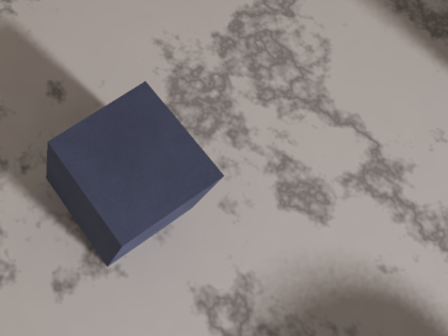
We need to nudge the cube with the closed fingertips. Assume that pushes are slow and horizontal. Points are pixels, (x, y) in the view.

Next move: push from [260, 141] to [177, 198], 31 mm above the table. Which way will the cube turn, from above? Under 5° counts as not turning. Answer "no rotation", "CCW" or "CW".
CW
